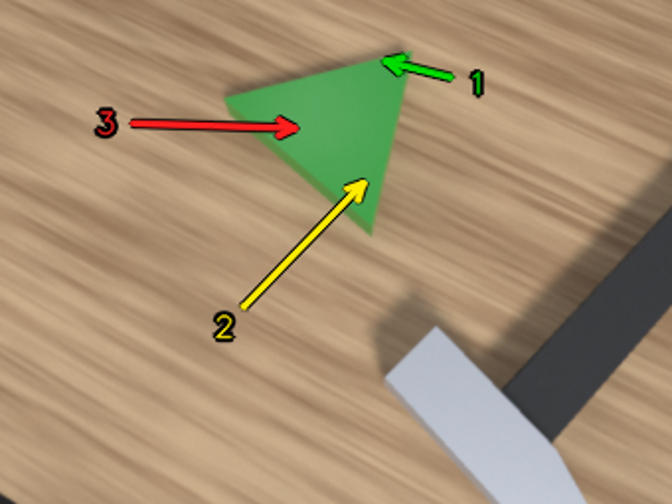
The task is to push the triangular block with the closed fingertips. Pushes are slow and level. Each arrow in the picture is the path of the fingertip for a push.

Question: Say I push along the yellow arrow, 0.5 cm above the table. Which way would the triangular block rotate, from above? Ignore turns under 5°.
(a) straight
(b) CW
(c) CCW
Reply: c
